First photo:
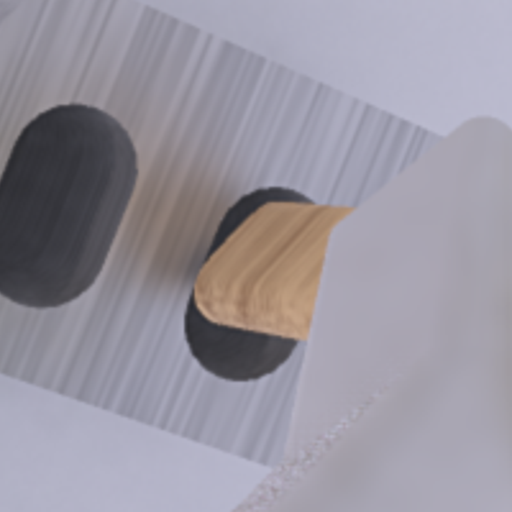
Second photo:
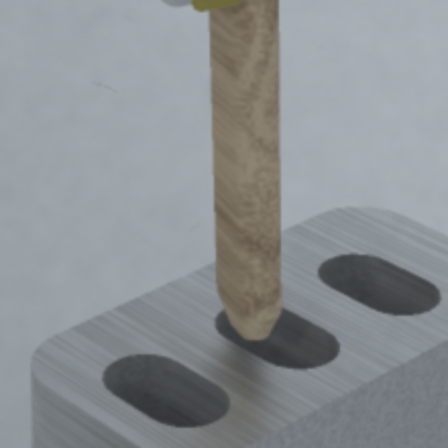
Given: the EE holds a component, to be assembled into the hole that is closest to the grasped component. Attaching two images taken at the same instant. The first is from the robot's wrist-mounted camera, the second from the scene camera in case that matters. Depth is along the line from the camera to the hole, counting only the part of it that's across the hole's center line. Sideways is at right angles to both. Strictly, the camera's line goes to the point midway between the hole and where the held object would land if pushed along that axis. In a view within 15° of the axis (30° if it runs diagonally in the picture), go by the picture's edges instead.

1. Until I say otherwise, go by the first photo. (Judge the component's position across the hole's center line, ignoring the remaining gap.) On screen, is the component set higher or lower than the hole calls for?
higher

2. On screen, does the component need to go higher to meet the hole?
No

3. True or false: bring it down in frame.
True

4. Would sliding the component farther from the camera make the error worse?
No

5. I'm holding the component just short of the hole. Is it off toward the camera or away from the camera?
It's off toward the camera.

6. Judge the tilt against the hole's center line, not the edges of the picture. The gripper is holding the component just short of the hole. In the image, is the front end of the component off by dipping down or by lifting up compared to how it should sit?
down

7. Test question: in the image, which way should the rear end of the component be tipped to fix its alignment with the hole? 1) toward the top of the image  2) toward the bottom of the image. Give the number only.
2

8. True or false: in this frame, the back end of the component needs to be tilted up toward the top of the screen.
False

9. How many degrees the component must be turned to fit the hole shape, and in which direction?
24° counterclockwise
